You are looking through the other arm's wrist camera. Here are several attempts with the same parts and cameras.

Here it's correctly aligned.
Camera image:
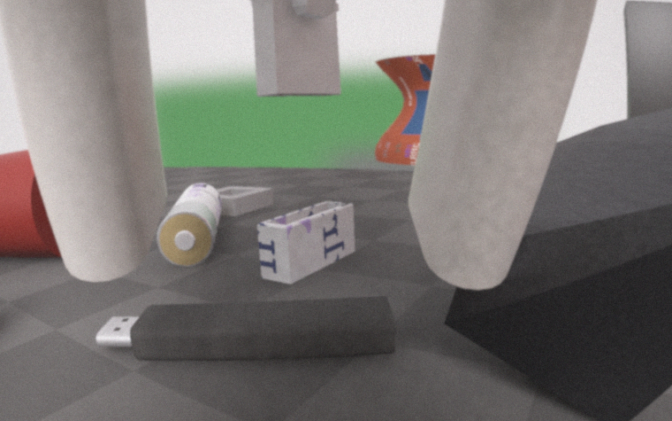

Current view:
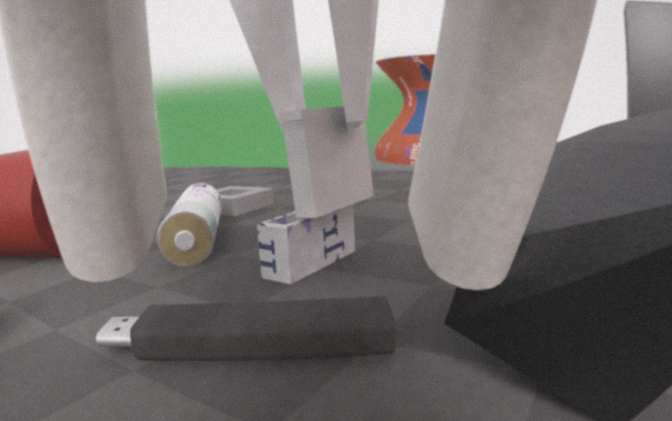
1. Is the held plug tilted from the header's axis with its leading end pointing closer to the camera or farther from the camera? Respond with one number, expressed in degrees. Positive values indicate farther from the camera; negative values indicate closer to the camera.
-2
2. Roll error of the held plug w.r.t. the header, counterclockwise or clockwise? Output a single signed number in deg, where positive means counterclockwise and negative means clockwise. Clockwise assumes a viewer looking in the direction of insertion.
-2
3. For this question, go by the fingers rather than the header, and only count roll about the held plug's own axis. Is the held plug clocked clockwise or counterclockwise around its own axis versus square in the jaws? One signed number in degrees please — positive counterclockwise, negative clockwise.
-26

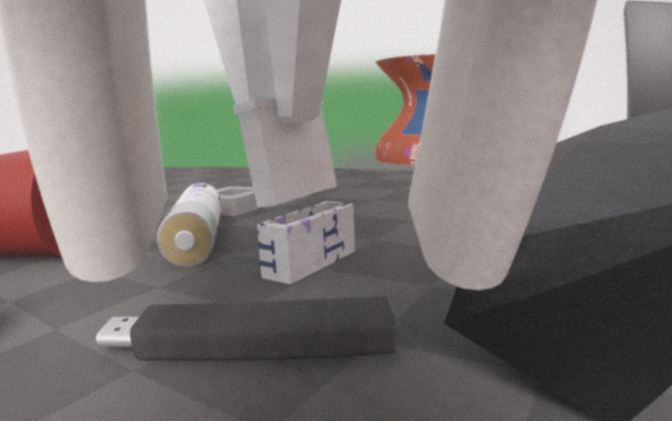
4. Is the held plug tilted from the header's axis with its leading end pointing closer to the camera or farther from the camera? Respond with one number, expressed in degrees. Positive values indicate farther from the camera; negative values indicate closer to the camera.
-5
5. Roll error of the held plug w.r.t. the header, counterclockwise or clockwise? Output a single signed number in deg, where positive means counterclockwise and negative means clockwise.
1
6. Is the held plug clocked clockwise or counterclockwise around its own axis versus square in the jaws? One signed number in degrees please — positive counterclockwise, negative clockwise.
0

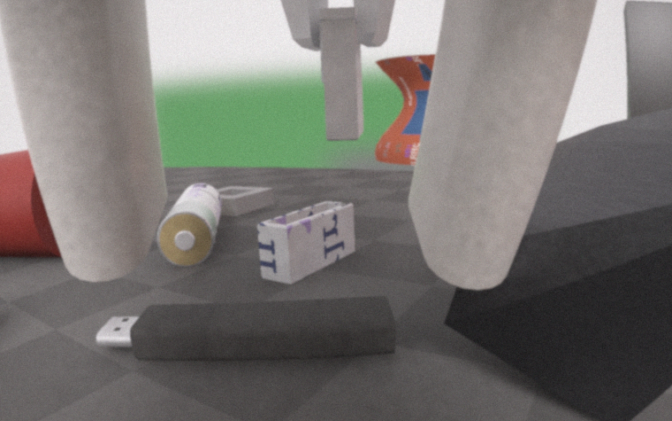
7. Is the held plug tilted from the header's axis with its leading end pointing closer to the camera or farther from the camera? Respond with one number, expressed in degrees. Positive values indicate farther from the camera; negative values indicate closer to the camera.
1
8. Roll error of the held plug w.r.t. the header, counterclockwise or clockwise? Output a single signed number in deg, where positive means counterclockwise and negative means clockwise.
27
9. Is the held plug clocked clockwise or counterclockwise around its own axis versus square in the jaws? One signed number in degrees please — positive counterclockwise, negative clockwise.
12

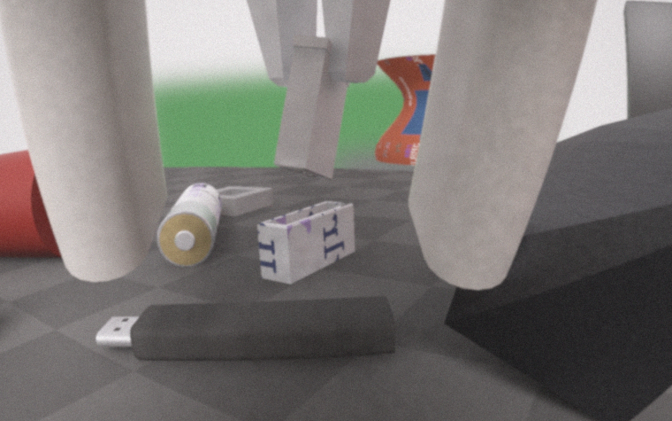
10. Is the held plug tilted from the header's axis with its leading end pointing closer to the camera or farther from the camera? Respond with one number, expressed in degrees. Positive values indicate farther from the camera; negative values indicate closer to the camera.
-10
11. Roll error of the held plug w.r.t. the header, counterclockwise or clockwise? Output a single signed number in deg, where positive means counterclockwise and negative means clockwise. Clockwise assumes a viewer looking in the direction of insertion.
22
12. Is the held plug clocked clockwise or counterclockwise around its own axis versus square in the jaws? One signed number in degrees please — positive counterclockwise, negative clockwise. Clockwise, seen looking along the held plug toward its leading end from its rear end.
22

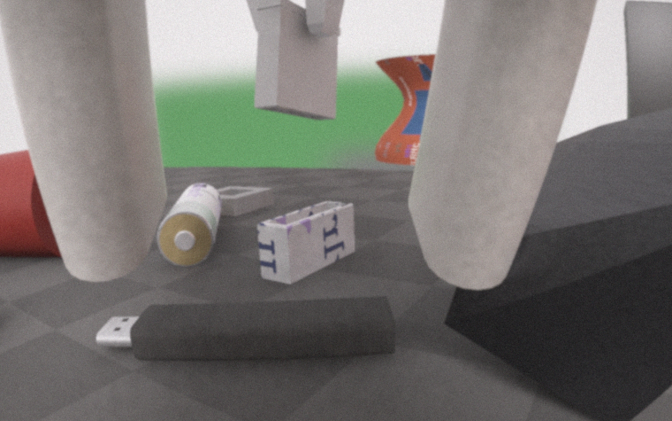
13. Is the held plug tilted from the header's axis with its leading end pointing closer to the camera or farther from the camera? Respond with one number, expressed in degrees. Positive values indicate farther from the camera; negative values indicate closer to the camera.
-7
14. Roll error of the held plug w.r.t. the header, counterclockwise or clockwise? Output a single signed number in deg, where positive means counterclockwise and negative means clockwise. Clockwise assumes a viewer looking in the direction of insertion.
4
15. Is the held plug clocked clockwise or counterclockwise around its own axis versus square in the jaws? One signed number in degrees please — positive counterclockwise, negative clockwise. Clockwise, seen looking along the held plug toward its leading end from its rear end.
-11

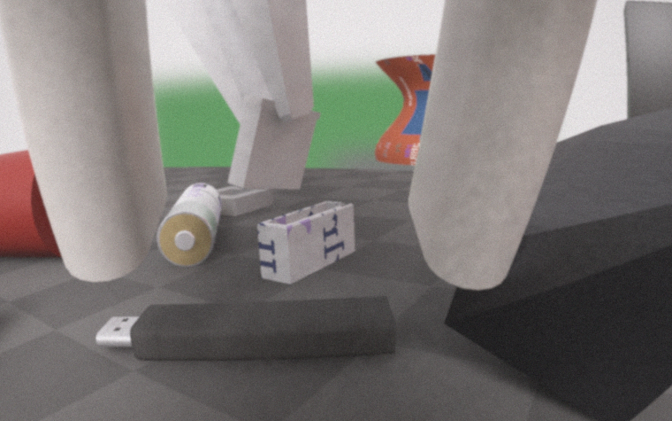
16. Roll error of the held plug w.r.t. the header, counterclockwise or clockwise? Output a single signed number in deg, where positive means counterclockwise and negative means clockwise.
0
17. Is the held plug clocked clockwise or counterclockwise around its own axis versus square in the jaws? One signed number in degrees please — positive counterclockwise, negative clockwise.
4
